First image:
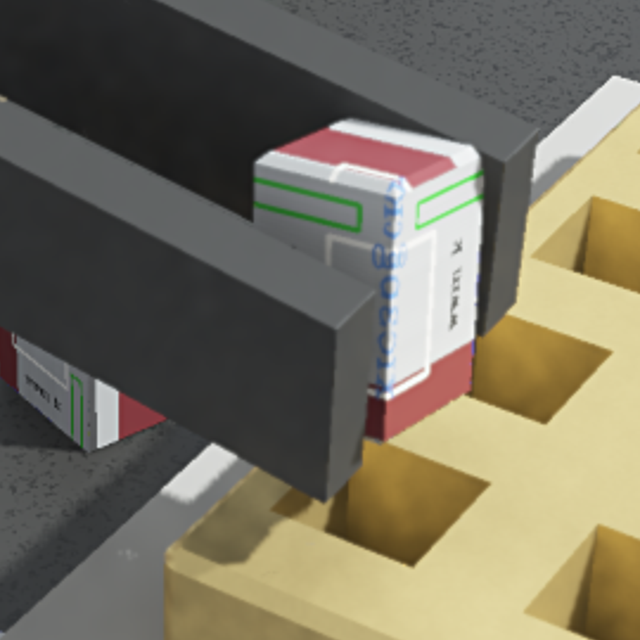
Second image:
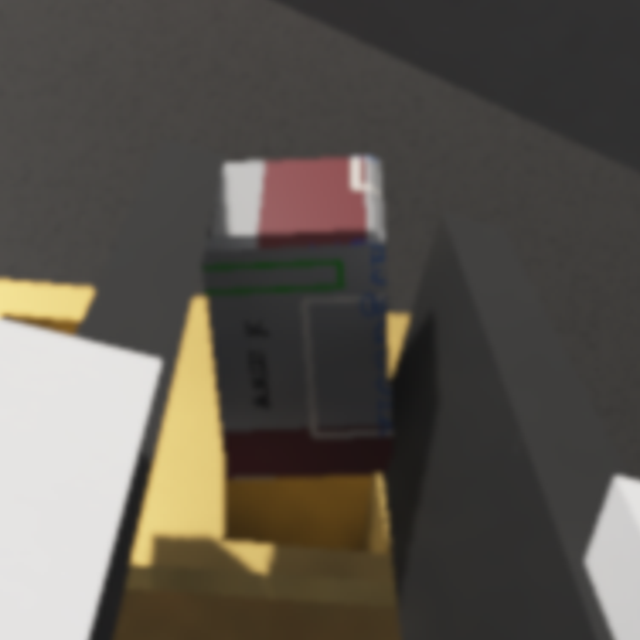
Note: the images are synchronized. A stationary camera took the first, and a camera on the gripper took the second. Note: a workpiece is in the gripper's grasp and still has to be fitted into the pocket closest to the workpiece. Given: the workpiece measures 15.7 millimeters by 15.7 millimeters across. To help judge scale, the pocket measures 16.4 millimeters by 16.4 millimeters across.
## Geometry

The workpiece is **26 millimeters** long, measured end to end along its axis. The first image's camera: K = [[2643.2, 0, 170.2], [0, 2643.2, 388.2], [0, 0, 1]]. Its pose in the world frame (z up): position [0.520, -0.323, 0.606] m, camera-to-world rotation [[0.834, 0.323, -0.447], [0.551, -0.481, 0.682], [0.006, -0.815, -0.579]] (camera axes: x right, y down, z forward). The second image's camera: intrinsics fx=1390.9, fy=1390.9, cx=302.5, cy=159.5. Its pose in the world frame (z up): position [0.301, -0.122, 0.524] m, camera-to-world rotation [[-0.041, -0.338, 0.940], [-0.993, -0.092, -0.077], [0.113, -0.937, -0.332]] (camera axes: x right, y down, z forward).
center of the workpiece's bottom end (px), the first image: (359,404)
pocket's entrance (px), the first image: (381,496)
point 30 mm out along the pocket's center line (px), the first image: (397,242)
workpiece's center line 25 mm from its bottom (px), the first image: (370,162)
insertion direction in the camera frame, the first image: [-0.01, 0.82, 0.58]
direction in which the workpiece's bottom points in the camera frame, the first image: [-0.01, 0.92, 0.40]
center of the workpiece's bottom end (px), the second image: (311,432)
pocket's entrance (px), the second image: (302,499)
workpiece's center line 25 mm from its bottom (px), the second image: (294,207)
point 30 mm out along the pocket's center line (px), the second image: (338,230)
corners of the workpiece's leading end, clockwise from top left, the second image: (245,392), (380,387), (384,475), (236,480)
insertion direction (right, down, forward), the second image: [-0.11, 0.94, 0.33]
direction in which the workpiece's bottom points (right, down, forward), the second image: [0.06, 0.90, 0.44]
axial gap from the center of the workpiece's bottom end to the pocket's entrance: 9.9 mm
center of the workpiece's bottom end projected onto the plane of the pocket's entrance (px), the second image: (300,517)
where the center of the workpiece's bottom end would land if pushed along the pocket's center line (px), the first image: (355,483)

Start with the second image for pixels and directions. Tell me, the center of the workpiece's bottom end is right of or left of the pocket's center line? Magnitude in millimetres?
0.0 mm

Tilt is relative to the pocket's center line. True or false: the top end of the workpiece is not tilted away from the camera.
True

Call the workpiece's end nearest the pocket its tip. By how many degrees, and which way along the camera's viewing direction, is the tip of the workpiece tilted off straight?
8° away from the camera

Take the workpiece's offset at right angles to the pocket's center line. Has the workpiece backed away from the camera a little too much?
No

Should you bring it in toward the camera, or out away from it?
Out away from it

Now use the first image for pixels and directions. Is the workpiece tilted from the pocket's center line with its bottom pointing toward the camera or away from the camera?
toward

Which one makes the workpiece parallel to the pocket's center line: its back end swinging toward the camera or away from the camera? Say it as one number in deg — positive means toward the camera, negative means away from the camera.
12
